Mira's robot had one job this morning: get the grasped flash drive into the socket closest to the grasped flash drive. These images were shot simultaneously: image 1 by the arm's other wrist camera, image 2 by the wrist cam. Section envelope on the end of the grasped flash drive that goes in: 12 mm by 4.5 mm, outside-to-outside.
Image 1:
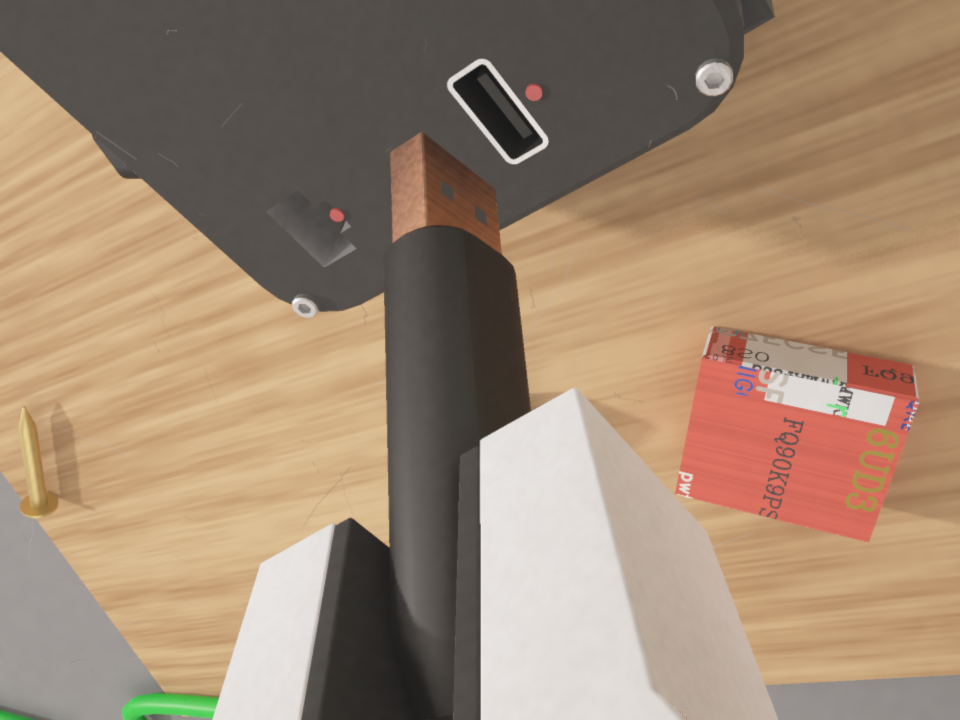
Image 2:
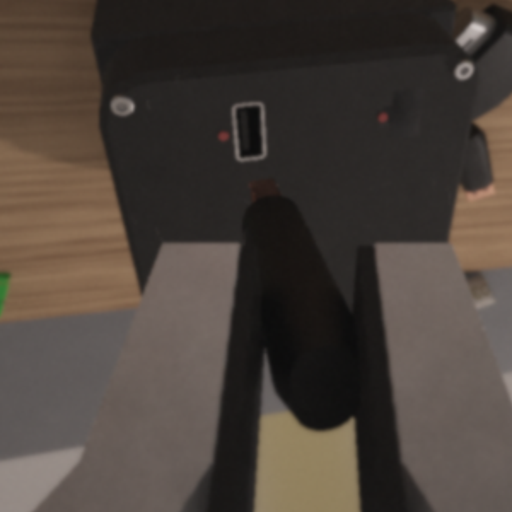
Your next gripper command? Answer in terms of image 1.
Tilt the grasped flash drive's tail end 16° left and 12° toward the camera, pivoting on its tip. Move the grasped flash drive 4.0 mm right and 3.0 mm away from the camera. Then push it straight in.
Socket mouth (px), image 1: (498, 113)
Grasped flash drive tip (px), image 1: (444, 170)
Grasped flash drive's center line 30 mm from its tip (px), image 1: (461, 432)
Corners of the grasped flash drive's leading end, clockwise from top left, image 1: (388, 151), (421, 129), (496, 188), (464, 206)
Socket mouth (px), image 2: (249, 132)
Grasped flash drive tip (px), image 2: (264, 209)
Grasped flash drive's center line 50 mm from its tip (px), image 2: (318, 368)
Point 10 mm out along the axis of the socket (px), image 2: (256, 160)
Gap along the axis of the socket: 19.0 mm
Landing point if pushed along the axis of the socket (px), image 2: (251, 152)
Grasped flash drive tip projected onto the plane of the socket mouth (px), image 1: (473, 81)
